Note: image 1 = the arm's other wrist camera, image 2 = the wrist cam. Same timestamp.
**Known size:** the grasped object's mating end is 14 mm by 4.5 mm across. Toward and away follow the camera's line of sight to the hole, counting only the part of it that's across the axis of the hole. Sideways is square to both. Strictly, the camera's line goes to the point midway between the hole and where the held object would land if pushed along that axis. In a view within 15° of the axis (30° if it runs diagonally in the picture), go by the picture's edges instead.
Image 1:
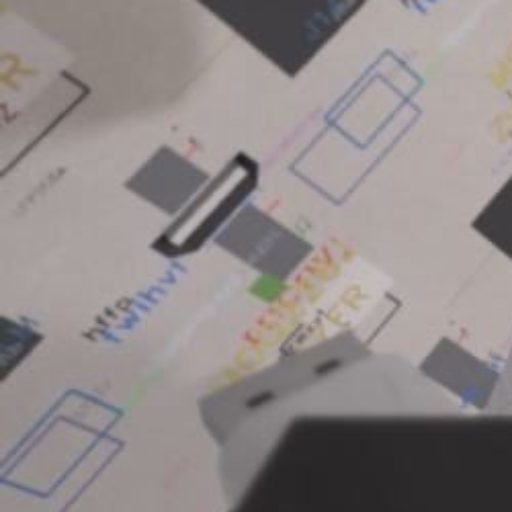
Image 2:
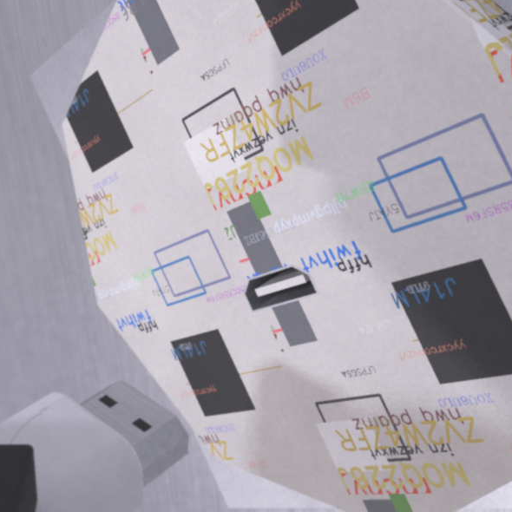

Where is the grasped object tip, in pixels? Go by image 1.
[279, 381]
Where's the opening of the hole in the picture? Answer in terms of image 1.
[211, 208]
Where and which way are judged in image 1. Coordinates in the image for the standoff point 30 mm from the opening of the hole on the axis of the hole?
[311, 320]
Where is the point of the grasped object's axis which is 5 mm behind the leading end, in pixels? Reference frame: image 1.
[302, 406]
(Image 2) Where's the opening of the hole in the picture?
[276, 287]
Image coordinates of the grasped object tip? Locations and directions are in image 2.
[149, 410]
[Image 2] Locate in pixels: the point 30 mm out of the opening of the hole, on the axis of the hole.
[152, 369]
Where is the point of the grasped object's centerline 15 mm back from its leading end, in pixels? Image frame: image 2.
[56, 474]
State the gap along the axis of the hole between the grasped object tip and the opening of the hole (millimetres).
36.7 mm
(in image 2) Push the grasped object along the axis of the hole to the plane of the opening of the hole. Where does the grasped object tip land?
[307, 299]
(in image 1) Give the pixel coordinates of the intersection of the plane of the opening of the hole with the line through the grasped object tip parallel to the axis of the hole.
[159, 227]
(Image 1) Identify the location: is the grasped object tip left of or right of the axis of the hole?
Left
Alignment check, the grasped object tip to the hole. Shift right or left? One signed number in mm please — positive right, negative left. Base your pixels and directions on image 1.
5.8
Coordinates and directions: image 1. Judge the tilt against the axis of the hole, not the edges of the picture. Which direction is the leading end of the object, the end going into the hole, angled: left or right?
left
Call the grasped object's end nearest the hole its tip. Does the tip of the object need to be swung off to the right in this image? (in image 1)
Yes.
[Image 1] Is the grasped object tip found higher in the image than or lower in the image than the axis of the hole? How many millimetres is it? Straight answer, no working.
Lower, 0.2 mm
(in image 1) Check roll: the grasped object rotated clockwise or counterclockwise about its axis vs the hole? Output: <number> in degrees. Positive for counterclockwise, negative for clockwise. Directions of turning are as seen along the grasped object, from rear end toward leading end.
-35
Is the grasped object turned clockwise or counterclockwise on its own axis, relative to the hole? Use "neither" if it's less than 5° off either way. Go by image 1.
Clockwise
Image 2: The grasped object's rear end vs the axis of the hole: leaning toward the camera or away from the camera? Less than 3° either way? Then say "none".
none
